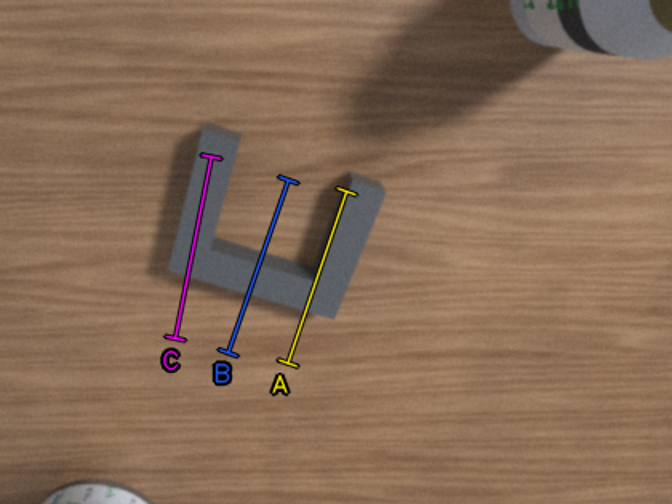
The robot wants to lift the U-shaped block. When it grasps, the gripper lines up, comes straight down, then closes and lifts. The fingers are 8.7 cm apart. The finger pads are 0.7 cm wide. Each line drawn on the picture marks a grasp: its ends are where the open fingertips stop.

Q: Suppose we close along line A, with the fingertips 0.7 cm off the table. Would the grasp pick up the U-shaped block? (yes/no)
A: no
